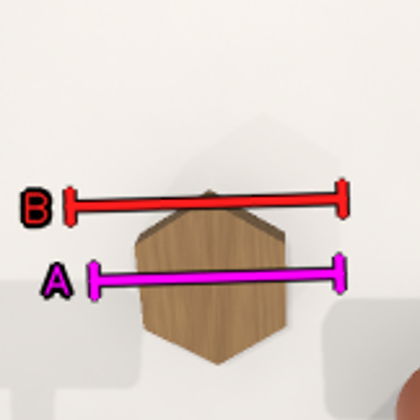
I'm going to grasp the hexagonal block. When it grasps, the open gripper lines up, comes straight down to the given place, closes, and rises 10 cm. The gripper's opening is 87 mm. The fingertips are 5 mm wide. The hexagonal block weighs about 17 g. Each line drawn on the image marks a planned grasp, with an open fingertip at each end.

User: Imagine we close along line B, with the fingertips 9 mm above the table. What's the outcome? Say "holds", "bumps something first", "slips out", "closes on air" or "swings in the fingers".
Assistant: slips out
